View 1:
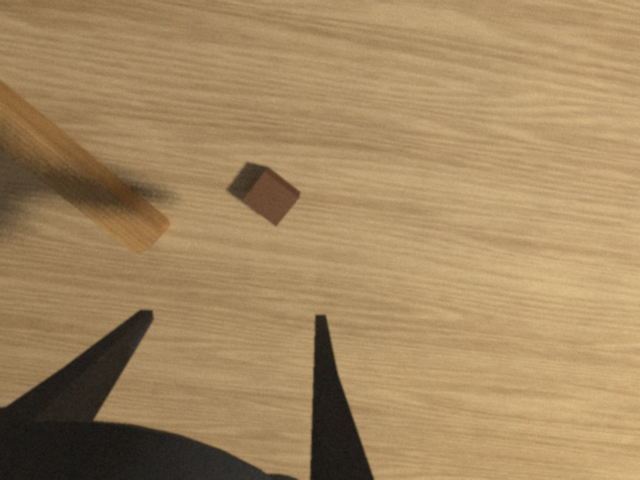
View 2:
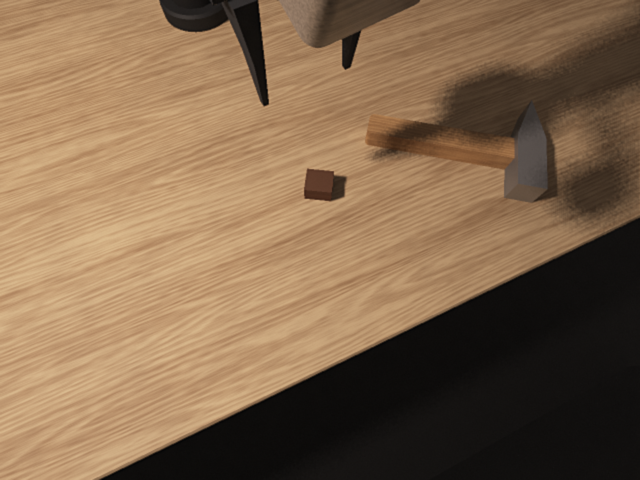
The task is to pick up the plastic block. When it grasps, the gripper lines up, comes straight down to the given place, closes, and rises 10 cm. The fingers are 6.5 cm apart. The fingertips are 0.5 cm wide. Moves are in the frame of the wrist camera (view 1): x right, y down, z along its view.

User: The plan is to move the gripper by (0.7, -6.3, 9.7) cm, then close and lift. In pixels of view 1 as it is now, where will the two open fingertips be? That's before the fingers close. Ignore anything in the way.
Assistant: (228, 190) and (326, 193)

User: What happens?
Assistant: It's held firmly, and lifts cleanly.
